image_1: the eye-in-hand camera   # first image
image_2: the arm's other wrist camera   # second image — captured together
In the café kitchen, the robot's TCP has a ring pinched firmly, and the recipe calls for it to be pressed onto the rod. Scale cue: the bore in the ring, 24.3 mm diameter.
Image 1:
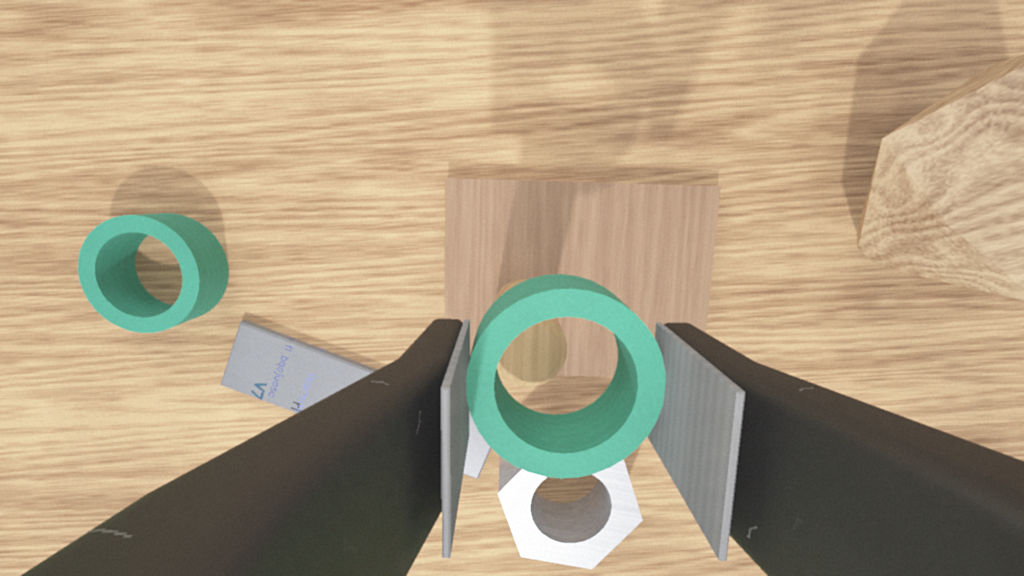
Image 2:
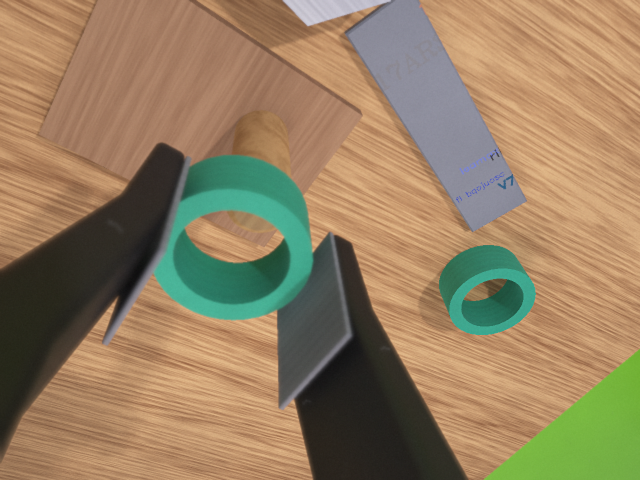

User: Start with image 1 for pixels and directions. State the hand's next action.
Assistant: Move the ring 5.4 mm left. Then push it straight on.
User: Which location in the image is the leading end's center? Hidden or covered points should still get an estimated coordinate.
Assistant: (556, 357)
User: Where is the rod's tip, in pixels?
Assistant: (529, 352)
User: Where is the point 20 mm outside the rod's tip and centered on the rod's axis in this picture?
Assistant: (534, 388)
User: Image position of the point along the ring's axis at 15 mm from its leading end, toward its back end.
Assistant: (565, 385)
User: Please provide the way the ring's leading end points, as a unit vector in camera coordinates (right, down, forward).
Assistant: [-0.01, -0.18, 0.98]
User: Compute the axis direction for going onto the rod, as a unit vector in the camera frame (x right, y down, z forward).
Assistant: [-0.01, -0.18, 0.98]
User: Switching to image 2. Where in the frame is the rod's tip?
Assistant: (259, 208)
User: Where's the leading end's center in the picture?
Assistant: (236, 220)
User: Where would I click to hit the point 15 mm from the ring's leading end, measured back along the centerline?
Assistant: (232, 258)
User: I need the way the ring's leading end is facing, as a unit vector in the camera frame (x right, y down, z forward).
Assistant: [-0.08, -0.56, 0.83]
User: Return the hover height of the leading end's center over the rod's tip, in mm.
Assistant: 7.6 mm
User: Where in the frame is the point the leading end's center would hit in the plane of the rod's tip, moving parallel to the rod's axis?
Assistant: (237, 204)
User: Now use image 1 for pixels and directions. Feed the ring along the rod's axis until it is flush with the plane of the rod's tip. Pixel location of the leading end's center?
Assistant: (553, 345)
